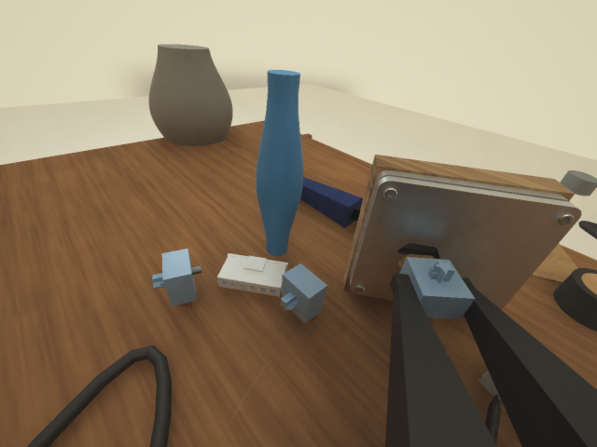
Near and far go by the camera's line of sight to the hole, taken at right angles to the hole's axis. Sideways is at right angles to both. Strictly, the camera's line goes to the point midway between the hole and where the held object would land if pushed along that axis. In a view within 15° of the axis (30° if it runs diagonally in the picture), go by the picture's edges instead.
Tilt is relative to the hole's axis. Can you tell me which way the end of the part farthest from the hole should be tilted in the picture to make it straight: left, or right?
Left
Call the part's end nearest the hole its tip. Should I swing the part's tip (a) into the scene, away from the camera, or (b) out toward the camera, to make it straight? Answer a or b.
a
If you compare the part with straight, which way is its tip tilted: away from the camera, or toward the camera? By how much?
Toward the camera, 4.6 degrees
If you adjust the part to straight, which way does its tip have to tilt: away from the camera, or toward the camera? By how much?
Away from the camera, 4.6 degrees
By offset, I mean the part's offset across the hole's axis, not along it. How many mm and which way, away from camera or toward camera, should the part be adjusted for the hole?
1.4 mm toward the camera.
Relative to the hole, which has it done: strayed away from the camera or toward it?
away
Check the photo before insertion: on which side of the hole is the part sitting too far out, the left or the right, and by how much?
The left, 1.8 mm
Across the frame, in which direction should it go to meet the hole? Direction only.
right
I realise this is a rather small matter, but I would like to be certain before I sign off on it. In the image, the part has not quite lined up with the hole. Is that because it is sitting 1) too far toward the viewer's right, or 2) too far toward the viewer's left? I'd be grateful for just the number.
2
